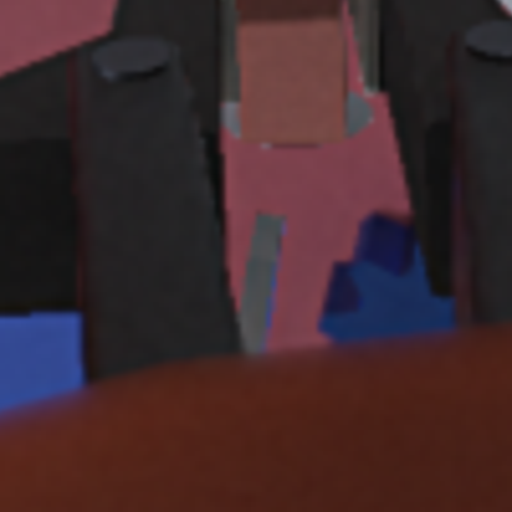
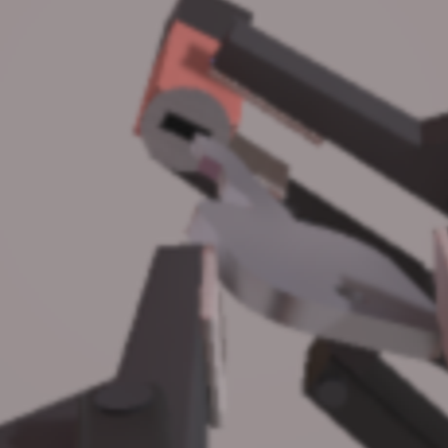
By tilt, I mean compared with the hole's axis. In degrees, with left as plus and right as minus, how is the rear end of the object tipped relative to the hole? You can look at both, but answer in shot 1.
+11°
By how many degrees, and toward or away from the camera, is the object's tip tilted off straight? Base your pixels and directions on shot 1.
19 degrees, away from the camera.
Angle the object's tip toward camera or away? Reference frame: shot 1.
toward
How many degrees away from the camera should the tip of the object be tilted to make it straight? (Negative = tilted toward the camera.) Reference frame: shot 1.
-19°
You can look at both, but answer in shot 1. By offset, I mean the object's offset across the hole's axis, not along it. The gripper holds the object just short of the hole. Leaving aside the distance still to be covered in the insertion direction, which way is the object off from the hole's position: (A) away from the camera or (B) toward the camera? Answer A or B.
B
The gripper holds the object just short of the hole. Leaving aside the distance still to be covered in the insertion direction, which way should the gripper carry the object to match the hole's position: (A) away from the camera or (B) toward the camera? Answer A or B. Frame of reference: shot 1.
A
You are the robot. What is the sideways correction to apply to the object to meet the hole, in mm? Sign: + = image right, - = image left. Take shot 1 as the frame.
+2.3 mm
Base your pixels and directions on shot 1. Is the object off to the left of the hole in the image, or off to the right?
It's off to the left.
